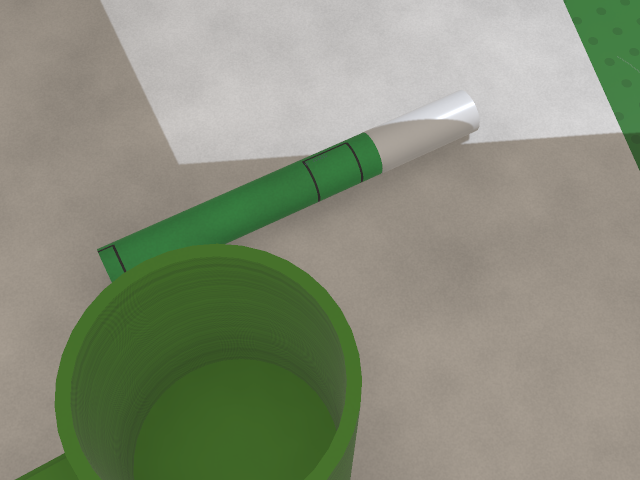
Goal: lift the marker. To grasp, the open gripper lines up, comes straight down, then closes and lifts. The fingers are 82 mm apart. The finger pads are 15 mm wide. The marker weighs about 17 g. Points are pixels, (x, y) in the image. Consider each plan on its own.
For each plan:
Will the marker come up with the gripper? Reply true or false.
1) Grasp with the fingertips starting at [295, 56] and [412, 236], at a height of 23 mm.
false
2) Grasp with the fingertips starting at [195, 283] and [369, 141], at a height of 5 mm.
false
